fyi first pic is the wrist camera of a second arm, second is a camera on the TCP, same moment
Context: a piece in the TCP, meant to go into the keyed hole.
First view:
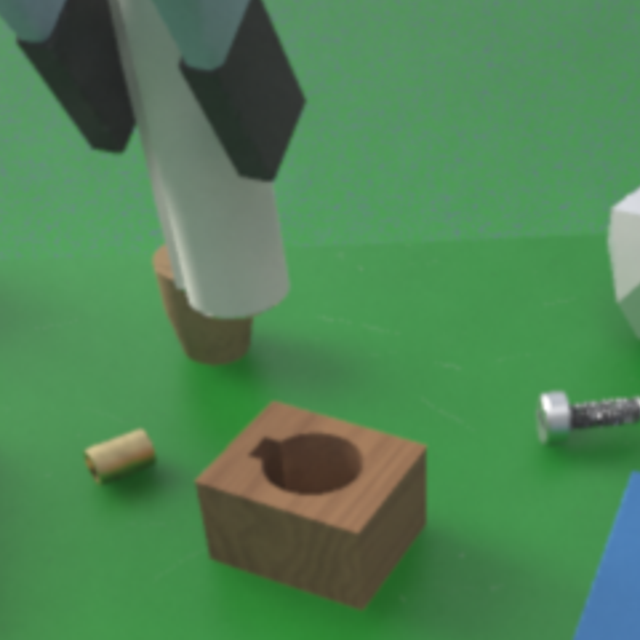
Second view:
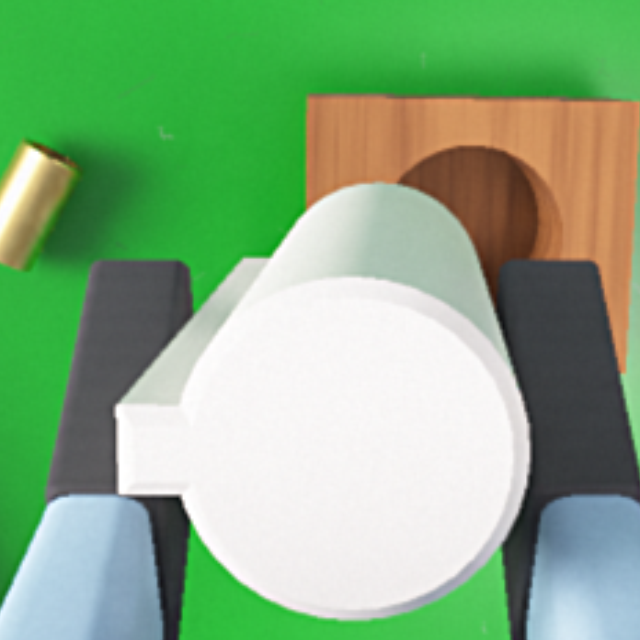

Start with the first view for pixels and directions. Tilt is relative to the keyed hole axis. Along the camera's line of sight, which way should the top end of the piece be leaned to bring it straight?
Toward the camera
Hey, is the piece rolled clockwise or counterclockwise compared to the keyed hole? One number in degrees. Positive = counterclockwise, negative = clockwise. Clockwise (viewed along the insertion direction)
+1
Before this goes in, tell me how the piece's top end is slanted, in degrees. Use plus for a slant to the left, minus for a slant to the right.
+4°
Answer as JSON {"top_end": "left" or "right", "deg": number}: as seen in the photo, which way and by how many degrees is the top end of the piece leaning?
{"top_end": "left", "deg": 4}
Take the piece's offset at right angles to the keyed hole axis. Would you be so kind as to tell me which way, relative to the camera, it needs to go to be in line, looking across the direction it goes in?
Toward the camera
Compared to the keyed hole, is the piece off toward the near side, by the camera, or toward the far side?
Toward the far side, 8.3 mm.
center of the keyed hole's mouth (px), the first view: x=312, y=463
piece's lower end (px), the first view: x=240, y=296
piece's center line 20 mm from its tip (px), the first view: x=223, y=209
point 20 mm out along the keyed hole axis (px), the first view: x=306, y=395
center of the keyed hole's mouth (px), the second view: x=470, y=238
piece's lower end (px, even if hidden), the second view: x=378, y=283
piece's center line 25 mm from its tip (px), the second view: x=373, y=318
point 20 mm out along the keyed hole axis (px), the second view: x=487, y=256
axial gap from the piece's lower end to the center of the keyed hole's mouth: 42.5 mm
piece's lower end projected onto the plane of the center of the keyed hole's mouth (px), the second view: x=363, y=240
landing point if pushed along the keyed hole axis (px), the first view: x=260, y=448
